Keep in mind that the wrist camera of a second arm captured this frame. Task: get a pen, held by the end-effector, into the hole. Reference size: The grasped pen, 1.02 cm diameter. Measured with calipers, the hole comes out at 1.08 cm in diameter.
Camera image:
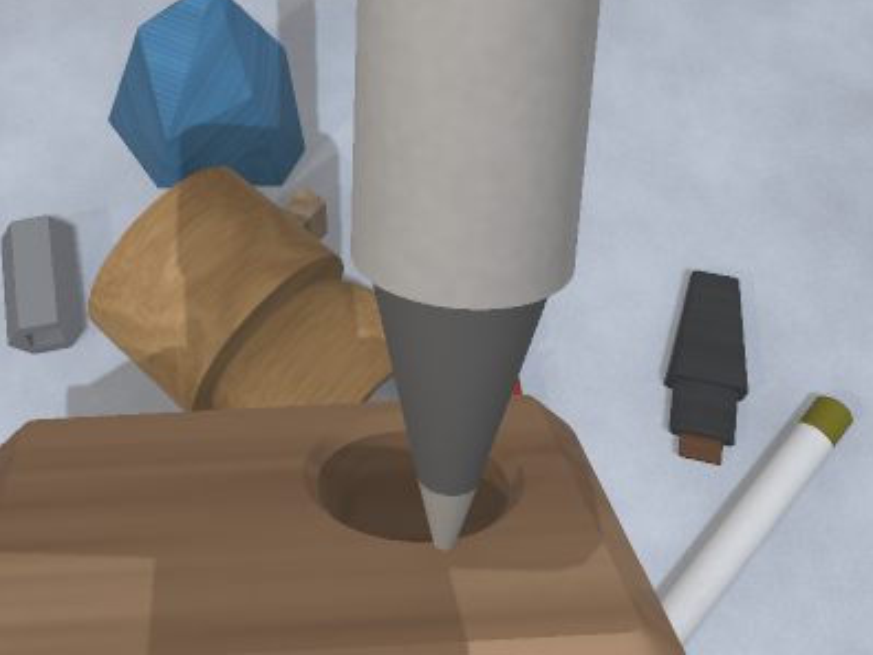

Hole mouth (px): (412, 471)
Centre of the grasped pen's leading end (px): (443, 543)
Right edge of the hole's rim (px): (509, 476)
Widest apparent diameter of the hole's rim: 193 px
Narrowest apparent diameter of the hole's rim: 112 px
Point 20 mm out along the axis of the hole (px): (411, 135)
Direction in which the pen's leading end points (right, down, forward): [0.01, 0.94, 0.35]
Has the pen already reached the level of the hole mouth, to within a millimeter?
Yes
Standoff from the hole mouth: 0 mm
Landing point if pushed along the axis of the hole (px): (443, 546)
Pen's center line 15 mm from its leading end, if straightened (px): (445, 276)
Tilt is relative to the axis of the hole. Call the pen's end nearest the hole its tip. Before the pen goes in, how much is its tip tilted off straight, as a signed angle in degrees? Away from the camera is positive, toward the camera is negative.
+2°
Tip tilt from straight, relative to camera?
2° away from the camera.
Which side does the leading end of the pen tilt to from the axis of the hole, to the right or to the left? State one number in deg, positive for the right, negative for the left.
-2
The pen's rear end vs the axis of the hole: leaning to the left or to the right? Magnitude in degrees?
Right, 2 deg
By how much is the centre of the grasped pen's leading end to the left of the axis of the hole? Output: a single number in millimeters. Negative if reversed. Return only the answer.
-2
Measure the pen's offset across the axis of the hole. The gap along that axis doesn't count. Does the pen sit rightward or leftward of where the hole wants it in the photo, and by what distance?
Rightward, 2 mm
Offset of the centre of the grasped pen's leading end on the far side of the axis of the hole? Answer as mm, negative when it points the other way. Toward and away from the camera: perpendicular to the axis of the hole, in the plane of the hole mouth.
-6
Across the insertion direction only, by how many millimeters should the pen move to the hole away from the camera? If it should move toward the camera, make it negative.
+6 mm
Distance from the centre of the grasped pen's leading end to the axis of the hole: 7 mm
